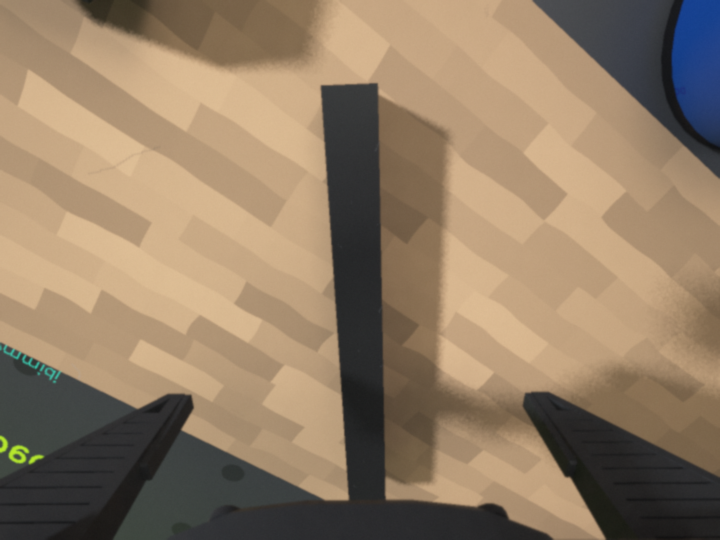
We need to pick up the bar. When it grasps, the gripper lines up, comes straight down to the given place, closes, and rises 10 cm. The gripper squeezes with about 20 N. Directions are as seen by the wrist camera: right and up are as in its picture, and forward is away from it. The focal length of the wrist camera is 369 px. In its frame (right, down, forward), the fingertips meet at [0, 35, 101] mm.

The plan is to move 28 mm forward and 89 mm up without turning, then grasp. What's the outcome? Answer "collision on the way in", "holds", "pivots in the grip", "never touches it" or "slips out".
holds
